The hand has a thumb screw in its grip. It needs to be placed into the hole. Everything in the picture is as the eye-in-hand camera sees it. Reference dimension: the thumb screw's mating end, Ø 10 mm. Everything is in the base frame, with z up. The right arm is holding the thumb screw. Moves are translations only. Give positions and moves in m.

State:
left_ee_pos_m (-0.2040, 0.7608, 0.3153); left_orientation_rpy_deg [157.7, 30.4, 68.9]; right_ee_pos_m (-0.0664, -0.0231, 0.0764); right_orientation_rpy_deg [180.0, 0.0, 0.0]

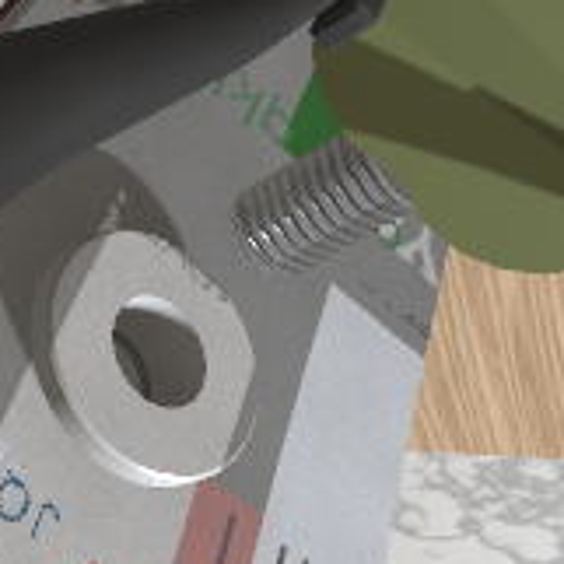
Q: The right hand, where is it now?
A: (-0.0664, -0.0231, 0.0764)
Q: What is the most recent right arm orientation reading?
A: [180.0, 0.0, 0.0]
